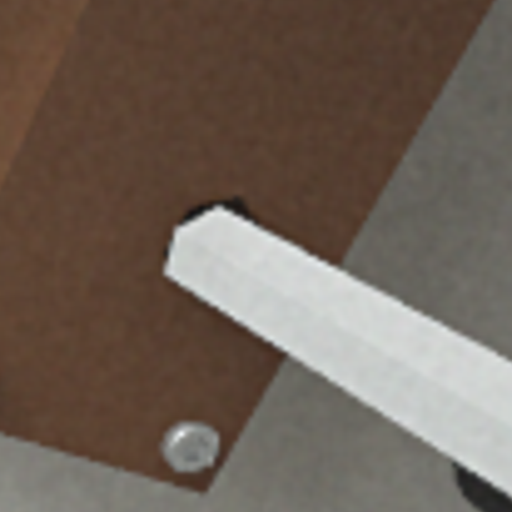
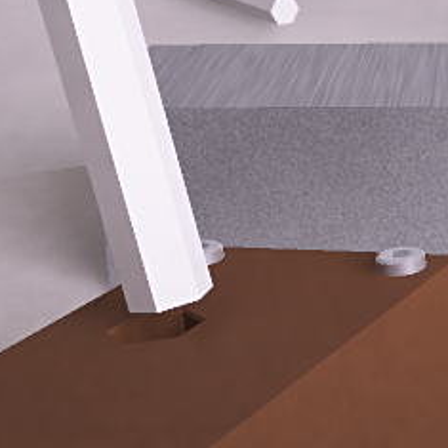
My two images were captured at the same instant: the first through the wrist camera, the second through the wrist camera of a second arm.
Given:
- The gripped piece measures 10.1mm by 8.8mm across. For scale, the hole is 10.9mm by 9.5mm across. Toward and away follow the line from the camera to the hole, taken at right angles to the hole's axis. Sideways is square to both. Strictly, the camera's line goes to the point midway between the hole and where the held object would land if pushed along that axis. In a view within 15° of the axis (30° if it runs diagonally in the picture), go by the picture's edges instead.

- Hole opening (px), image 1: [216, 244]
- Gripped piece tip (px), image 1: [207, 250]
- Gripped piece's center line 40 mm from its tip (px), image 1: [480, 410]
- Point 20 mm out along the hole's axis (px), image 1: [312, 303]
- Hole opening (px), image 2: [155, 325]
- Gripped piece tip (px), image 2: [171, 299]
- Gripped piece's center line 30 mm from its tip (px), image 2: [98, 44]
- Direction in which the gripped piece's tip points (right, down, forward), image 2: [0.23, 0.94, 0.26]
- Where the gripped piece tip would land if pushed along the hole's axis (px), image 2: [176, 325]
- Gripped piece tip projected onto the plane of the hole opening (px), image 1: [194, 242]
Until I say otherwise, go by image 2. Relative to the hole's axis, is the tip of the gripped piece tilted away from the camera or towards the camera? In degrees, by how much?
Towards, 5°
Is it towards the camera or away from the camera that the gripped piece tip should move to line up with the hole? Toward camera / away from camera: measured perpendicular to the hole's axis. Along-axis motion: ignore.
Away
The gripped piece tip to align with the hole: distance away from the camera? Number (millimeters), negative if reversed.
1.1
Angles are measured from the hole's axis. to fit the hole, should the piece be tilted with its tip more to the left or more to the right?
left
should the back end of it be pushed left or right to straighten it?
right
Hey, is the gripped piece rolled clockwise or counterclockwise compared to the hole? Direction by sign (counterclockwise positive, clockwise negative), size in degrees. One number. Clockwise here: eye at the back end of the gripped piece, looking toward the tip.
17
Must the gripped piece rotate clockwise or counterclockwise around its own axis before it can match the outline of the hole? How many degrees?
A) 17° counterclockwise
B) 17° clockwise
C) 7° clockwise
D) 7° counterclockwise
B
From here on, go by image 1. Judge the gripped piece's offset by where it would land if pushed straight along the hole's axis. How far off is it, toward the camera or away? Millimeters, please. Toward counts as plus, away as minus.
+2.3 mm
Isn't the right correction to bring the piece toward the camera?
No
